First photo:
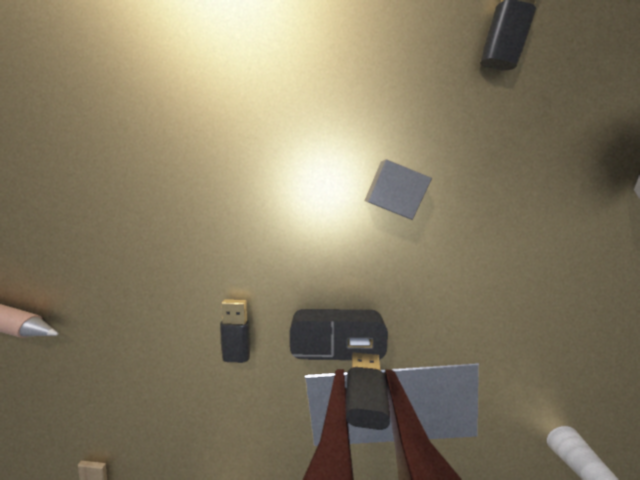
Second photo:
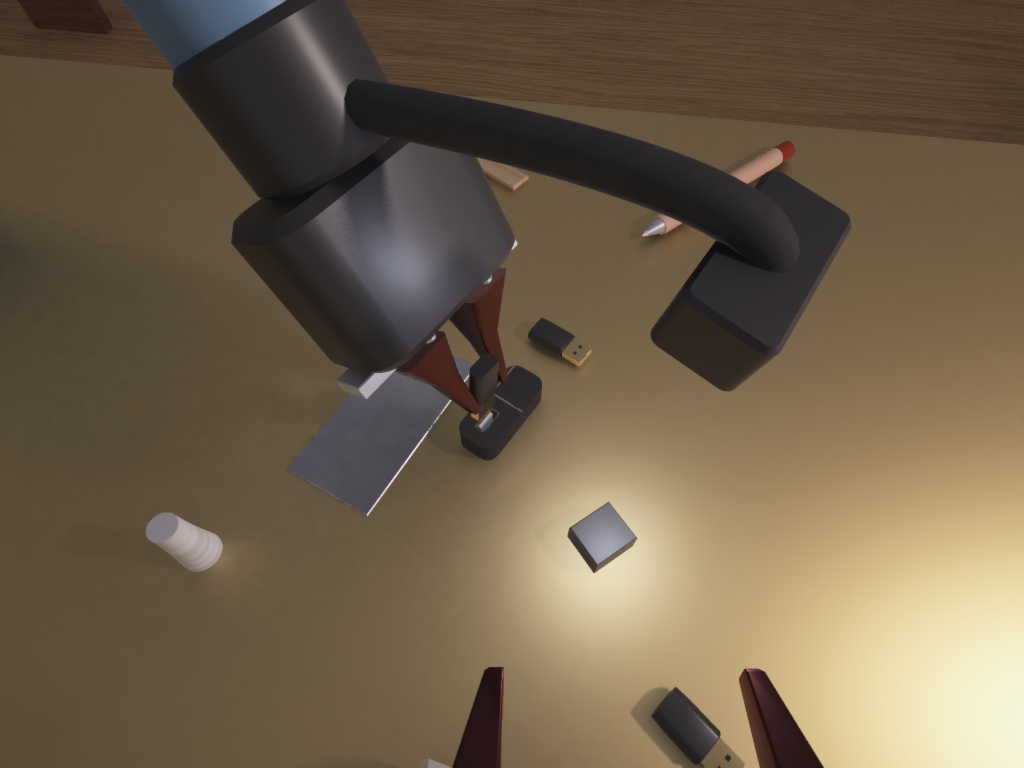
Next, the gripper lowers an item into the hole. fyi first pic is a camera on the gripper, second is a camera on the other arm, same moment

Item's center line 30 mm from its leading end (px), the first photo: [367, 410]
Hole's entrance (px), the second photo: [486, 419]
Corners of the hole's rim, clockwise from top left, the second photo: [490, 408], [498, 413], [483, 431], [474, 426]
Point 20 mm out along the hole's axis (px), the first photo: [366, 370]
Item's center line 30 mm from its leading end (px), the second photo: [483, 370]
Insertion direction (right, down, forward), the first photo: [0.03, -0.20, 0.98]
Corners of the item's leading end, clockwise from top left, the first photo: [352, 352], [378, 354], [378, 363], [352, 360]
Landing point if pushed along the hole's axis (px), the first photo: [362, 345]
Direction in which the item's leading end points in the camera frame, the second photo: [-0.08, 0.60, 0.79]
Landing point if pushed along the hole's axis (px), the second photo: [483, 420]
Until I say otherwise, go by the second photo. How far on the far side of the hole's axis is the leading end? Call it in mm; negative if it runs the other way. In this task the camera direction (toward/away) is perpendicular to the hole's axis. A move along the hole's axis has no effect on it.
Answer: 0
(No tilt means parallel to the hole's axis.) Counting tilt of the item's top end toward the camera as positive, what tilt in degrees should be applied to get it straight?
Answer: 5.0°
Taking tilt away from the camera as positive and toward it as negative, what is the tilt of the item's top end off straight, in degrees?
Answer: +5.0°
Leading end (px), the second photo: [482, 410]
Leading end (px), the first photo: [365, 357]
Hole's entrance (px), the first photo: [360, 343]
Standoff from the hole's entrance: 10 mm
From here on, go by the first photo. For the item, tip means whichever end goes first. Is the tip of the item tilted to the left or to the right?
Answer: The tip is tilted to the right.
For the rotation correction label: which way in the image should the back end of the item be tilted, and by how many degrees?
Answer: Right, 6.5°
